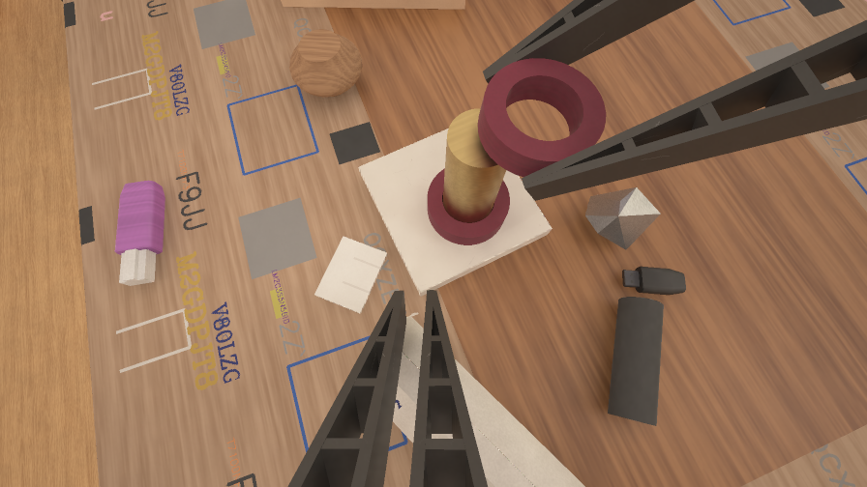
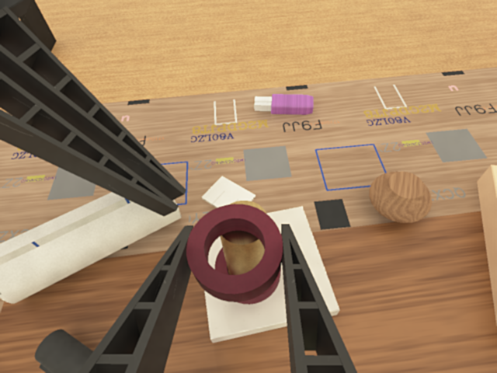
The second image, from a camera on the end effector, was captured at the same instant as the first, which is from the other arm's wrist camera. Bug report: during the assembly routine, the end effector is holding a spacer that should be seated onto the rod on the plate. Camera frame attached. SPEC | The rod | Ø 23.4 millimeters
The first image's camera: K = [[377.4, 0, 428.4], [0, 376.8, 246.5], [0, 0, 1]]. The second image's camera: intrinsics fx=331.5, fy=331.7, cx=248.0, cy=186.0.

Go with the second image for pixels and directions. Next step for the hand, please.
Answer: Swing the spacer's top 2.6 deg to the far side, pivoting on its leading end. Shift the spacer 4.7 mm right and 17.0 mm to the far side. Then slide it straight on.
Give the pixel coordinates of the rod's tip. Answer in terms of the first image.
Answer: [481, 137]
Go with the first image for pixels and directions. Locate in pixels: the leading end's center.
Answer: [533, 129]
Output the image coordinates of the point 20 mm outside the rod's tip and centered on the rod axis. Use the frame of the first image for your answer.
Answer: [490, 96]
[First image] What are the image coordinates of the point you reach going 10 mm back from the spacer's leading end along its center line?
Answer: [543, 109]
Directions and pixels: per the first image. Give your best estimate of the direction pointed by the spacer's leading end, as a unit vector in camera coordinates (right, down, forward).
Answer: [-0.04, 0.31, 0.95]
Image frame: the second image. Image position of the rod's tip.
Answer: [242, 221]
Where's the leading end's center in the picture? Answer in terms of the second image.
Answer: [236, 256]
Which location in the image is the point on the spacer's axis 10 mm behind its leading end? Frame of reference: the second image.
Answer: [234, 246]
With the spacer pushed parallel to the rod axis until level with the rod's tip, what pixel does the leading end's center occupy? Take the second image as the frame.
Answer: [237, 257]
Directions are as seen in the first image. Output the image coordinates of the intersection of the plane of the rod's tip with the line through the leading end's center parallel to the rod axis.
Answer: [532, 131]
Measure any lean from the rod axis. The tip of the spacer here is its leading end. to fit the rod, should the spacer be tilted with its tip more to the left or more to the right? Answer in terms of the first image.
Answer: right
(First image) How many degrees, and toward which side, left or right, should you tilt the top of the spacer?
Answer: 2.5 degrees, left
